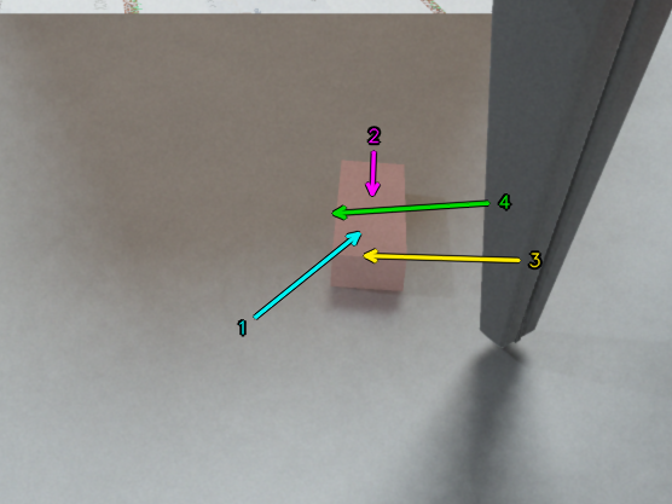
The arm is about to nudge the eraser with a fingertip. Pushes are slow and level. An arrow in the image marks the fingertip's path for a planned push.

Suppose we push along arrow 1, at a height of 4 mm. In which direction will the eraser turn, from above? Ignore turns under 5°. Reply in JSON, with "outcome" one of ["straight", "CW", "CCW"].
{"outcome": "CCW"}
